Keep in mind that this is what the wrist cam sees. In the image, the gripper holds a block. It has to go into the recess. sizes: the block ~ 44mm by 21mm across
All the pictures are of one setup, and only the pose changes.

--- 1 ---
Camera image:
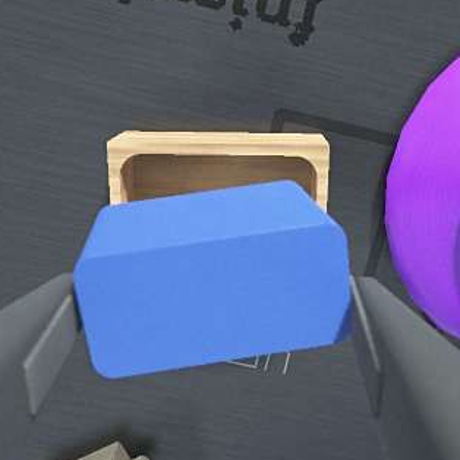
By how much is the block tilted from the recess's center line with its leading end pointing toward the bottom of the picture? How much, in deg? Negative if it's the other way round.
0
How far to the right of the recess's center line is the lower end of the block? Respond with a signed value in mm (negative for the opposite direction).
-1.5
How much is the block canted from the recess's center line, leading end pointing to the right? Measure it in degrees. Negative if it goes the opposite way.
-7
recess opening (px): [218, 207]
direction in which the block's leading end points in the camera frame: [-0.12, -0.37, 0.92]

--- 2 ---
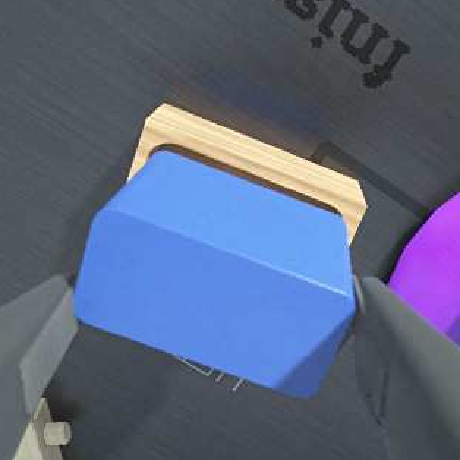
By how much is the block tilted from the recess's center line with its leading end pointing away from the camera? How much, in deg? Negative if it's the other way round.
-1
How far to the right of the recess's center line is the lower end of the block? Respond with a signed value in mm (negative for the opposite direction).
+0.7
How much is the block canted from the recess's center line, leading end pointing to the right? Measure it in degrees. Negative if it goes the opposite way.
+2
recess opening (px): [235, 225]
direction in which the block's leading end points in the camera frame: [0.08, -0.45, 0.89]

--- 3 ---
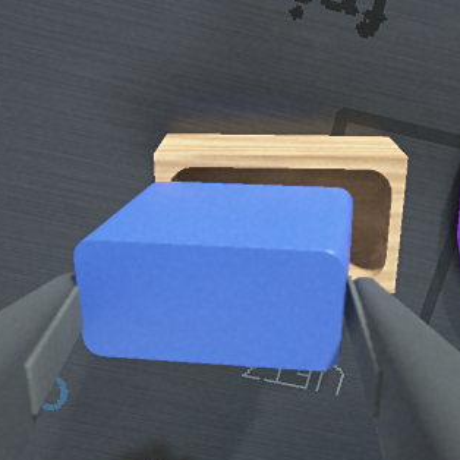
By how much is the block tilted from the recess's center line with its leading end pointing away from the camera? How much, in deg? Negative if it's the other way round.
0
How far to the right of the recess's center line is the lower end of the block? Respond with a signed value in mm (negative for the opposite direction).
-6.8
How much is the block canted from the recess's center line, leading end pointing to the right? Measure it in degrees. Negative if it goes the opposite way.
+8
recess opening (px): [279, 226]
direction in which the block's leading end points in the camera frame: [0.15, -0.42, 0.90]

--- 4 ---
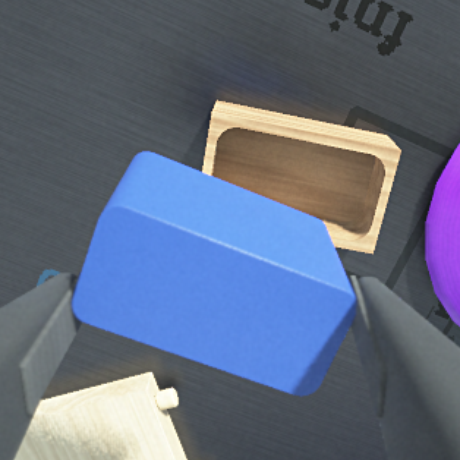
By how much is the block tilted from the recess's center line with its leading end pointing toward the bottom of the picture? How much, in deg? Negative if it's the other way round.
0
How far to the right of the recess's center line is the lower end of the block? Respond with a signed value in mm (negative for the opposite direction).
-19.1
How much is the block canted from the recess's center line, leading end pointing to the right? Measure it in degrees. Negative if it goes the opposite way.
-2
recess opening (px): [295, 186]
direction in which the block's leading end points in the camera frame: [-0.04, -0.43, 0.90]
